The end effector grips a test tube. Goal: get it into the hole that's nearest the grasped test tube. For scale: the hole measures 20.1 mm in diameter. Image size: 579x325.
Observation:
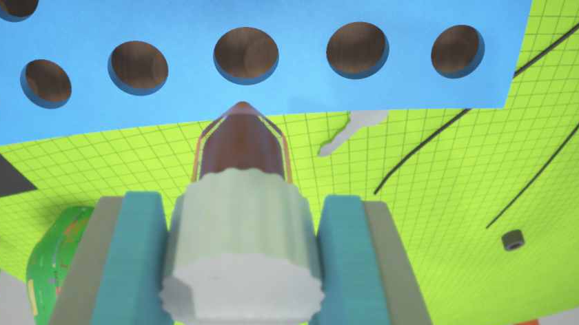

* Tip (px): (242, 109)
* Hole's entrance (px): (246, 57)
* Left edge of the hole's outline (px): (213, 56)
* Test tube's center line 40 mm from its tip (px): (241, 252)
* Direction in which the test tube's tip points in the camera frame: [-0.02, -0.68, 0.73]
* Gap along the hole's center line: 36.9 mm
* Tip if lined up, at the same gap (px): (244, 127)
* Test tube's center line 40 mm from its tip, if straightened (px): (238, 259)
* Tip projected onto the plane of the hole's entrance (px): (244, 42)

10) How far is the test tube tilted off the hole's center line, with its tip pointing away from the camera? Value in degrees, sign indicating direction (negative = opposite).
2

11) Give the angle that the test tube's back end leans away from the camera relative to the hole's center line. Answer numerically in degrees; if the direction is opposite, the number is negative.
-2

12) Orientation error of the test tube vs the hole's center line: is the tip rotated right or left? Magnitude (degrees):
Left, 1 degree

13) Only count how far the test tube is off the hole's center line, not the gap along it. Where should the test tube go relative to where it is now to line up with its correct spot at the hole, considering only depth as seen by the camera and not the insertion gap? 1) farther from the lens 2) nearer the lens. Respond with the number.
1

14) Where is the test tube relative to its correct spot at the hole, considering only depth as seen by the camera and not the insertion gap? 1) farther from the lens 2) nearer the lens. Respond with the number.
2
